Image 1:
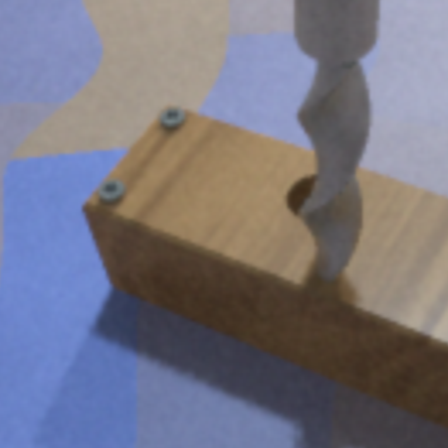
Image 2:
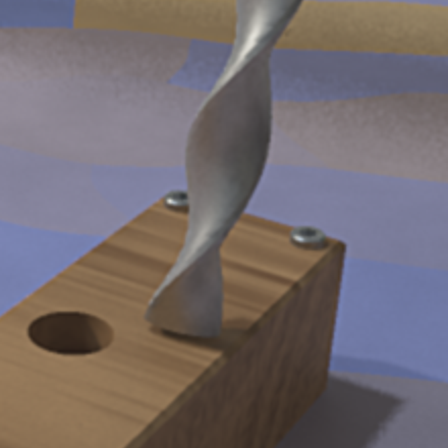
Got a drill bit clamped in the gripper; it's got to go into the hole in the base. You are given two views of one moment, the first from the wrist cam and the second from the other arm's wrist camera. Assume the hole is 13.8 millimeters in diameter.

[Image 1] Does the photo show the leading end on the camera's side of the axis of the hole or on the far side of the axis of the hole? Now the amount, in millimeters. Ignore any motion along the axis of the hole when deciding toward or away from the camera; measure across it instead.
18 mm to the camera's side

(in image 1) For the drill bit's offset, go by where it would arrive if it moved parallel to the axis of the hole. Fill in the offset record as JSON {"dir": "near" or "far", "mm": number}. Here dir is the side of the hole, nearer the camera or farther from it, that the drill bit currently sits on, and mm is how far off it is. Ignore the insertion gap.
{"dir": "near", "mm": 18}

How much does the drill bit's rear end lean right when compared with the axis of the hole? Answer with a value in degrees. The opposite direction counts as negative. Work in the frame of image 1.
+3.4

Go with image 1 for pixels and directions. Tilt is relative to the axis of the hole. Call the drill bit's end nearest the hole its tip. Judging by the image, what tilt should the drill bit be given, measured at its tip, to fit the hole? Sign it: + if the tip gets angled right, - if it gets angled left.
3.4°

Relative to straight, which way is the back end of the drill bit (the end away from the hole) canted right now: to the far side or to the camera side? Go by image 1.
Camera side
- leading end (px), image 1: [329, 256]
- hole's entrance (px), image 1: [317, 197]
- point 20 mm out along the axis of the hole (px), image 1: [310, 132]
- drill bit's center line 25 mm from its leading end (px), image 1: [331, 189]
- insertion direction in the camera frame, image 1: [0.06, 0.53, 0.85]
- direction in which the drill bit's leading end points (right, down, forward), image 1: [-0.01, 0.40, 0.92]
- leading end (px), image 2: [181, 325]
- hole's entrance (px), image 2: [71, 332]
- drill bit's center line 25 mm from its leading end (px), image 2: [218, 181]
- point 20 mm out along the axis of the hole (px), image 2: [76, 219]
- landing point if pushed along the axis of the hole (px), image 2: [181, 331]
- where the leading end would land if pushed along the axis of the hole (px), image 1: [330, 259]
